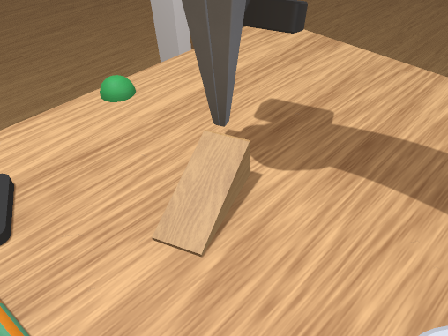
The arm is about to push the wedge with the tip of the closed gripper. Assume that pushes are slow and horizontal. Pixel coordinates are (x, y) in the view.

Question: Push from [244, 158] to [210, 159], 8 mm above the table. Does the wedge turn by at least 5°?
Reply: Yes

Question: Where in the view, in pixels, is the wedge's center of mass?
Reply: [211, 182]

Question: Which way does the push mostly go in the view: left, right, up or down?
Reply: left
